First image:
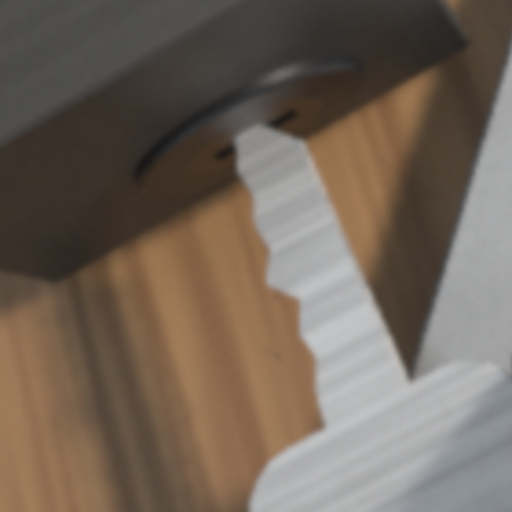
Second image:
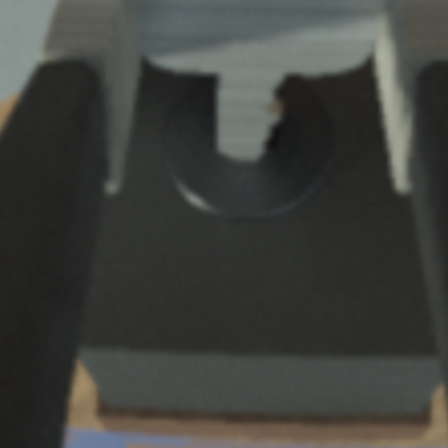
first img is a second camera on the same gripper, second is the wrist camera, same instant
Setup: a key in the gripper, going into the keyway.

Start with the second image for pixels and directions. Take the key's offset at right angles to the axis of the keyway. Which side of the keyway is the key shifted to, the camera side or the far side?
The camera side, 2 mm.

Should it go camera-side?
No.

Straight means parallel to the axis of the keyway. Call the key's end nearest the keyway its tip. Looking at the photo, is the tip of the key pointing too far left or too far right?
It's pointing too far left.

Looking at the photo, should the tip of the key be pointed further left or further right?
It should be pointed further right.

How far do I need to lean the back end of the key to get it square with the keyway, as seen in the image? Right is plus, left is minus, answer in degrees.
-2°
